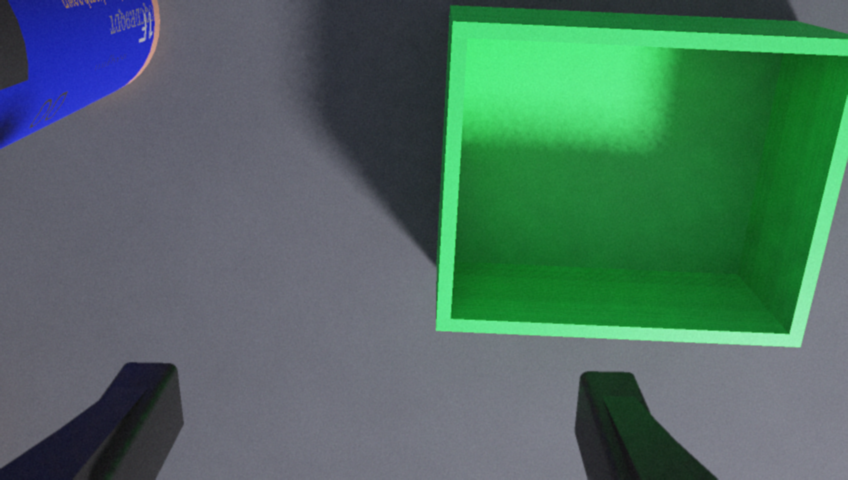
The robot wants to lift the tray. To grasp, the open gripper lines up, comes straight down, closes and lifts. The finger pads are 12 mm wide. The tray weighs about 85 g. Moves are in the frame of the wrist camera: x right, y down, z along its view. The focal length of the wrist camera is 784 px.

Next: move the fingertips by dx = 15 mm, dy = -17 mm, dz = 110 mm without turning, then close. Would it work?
No
